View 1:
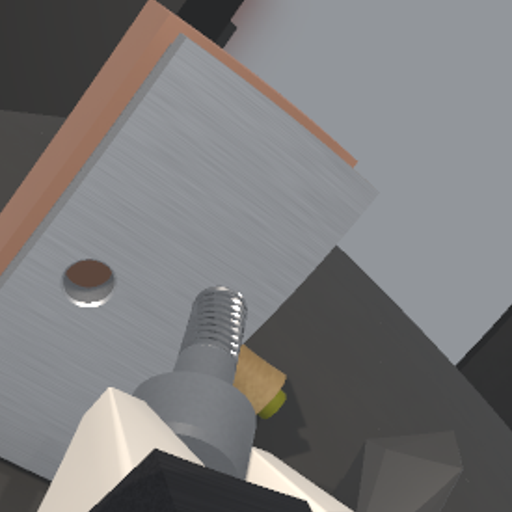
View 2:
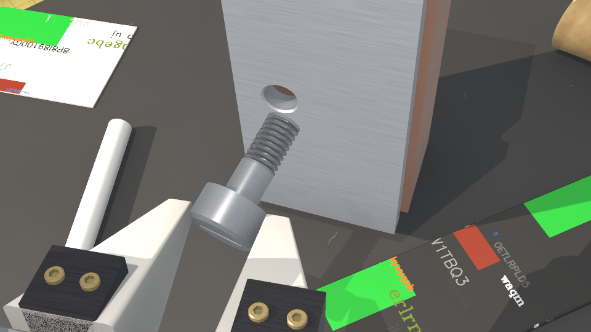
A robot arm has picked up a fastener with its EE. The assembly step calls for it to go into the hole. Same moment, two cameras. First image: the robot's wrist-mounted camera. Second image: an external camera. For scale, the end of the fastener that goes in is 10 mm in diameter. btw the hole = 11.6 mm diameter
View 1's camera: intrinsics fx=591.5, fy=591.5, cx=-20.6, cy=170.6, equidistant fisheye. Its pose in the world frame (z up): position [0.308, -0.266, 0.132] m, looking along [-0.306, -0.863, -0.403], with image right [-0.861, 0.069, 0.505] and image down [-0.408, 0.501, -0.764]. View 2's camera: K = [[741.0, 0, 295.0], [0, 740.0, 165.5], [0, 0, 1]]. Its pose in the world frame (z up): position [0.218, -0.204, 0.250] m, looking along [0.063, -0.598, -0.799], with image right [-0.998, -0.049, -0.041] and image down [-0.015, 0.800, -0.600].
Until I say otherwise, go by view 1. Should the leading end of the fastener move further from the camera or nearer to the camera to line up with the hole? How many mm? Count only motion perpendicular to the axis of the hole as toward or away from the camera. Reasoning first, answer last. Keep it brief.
View 1: tip at [220, 306], hole at [88, 283]
View 2: tip at [284, 121], hole at [279, 99]
Let g be the gap along the axis, d the offset away from view 1's camera, and s the offset to the right in view 1
s ≈ 25.2 mm
In view 1 it looks 4.5 mm out along the axis: 0.54 g + 0.83 d - 0.15 s = 4.5
In view 2 it looks 5.0 mm out along the axis: 0.79 g + 0.26 d - 0.56 s = 5.0
Solving: g = 26.6 mm, d = -7.3 mm
=> further, 7.3 mm

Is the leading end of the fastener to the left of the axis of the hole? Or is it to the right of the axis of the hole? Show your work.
Tip at [220, 306], hole at [88, 283]
Gap along the axis ≈ 26.9 mm
Pushed straight in, it lands at [197, 234]
Its miss has a component of 114.8 px to the right
Scale that way ≈ 4.56 px/mm
Offset = 114.8 / 4.56 = 25.2 mm
=> right

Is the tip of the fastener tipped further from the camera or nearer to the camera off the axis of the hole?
nearer

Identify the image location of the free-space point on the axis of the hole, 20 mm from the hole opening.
[88, 338]

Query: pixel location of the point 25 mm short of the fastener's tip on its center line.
[192, 414]

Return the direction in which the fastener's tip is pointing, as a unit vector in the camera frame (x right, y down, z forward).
[0.46, -0.45, 0.77]

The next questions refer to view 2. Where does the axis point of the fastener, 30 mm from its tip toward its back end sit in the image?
[229, 216]

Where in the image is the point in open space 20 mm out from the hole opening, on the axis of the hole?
[258, 146]

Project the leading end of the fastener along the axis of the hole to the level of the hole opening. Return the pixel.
[314, 53]

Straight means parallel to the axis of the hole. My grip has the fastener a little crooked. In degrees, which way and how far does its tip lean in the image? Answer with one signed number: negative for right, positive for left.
-6°

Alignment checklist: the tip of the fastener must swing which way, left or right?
left
